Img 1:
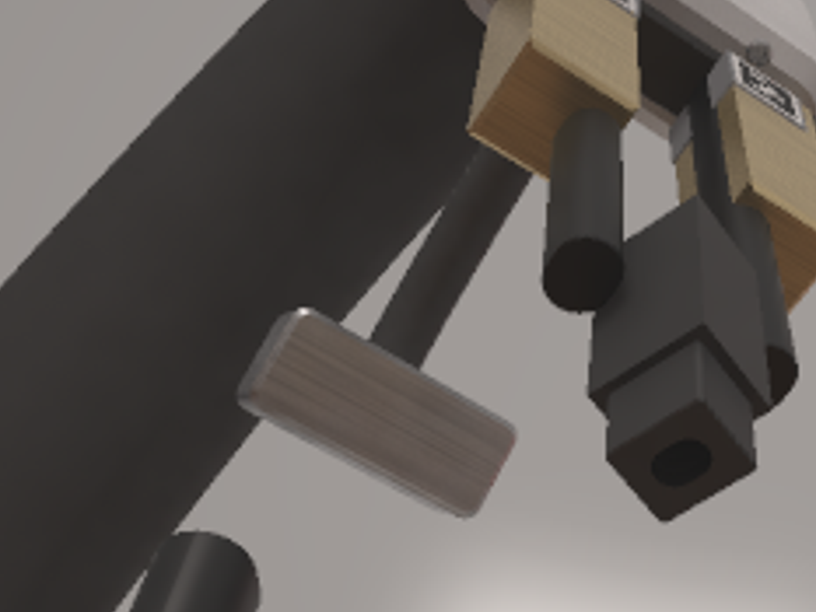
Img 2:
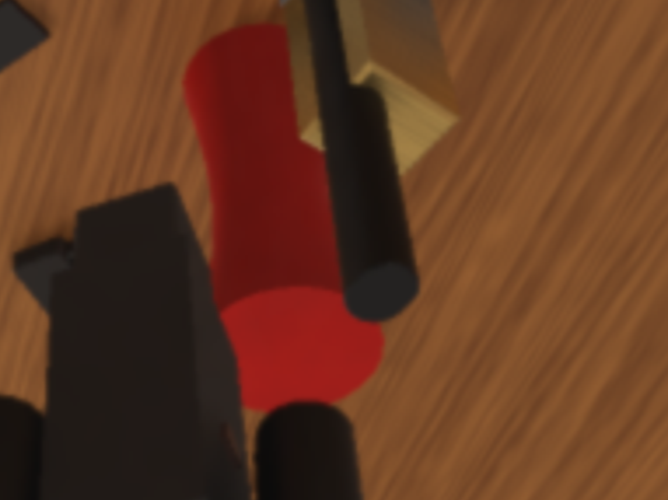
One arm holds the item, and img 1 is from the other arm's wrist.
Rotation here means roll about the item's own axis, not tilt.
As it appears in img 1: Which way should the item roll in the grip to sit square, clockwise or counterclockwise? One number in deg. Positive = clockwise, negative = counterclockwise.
-20

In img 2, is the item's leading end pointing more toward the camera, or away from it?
Away
